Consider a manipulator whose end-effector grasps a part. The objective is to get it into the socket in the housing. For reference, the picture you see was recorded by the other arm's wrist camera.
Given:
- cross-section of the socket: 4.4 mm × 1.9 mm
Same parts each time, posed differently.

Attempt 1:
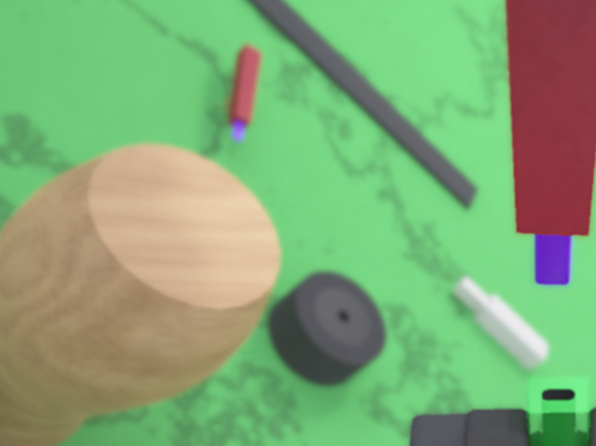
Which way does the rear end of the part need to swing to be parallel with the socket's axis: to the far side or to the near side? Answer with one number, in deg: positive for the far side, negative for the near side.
2
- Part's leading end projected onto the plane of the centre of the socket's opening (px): (554, 402)
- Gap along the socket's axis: 21.6 mm

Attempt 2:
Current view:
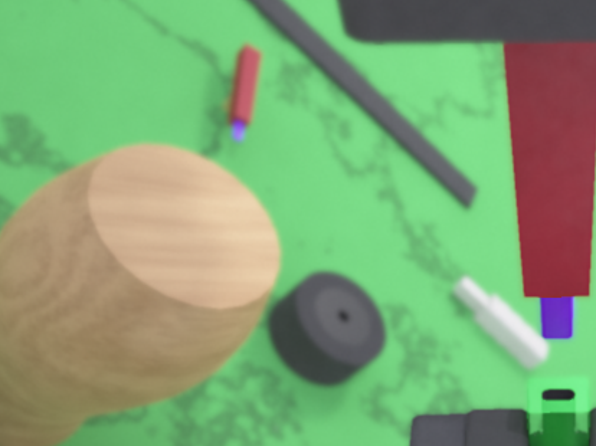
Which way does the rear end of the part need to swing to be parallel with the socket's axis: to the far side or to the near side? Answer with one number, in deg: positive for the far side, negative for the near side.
0
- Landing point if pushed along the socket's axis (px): (558, 394)
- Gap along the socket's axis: 11.4 mm

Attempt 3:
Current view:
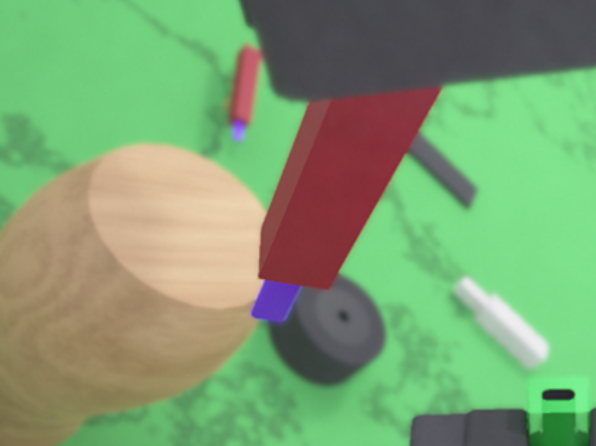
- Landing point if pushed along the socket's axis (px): (304, 405)
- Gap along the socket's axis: 16.6 mm

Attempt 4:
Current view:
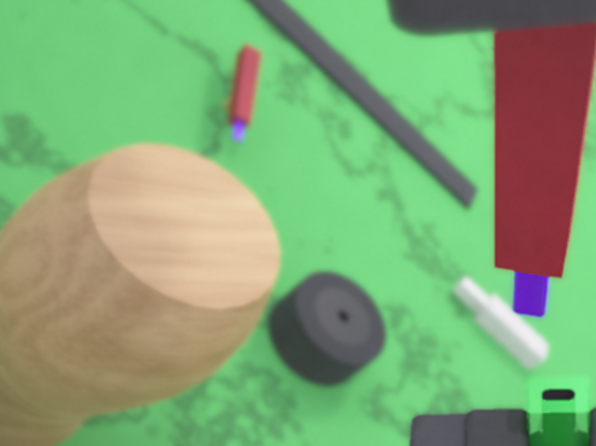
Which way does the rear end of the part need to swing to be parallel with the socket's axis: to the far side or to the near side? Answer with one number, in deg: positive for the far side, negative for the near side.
3
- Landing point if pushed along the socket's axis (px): (533, 396)
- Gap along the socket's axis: 15.9 mm

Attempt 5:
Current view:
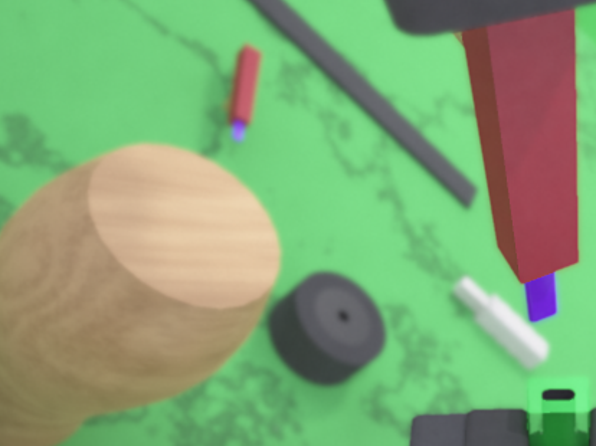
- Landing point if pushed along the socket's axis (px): (545, 376)
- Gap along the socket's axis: 11.7 mm

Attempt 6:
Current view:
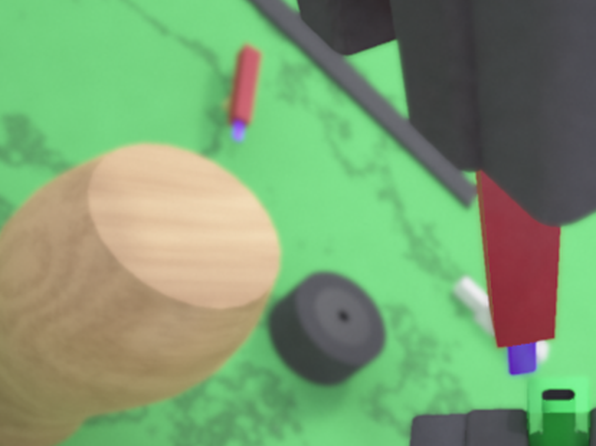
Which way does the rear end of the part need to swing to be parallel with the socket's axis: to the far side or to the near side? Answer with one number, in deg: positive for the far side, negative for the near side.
3
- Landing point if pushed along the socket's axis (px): (522, 375)
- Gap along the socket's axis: 1.0 mm

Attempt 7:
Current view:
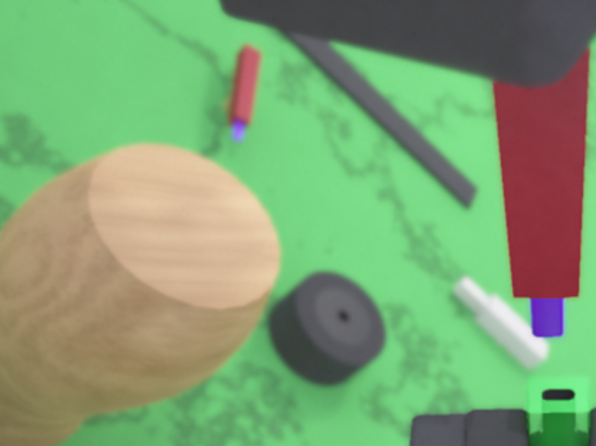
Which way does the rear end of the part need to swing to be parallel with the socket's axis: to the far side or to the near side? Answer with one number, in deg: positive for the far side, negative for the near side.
2
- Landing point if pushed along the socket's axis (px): (549, 395)
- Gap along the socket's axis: 11.9 mm

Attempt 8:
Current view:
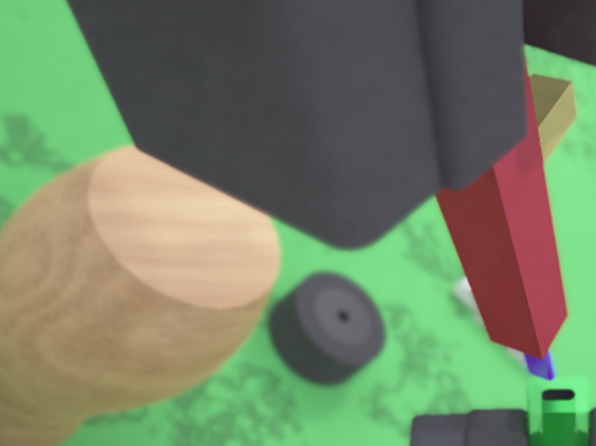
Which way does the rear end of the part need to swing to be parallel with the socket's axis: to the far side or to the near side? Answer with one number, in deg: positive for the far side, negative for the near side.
5
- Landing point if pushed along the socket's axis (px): (542, 383)
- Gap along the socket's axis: 1.9 mm
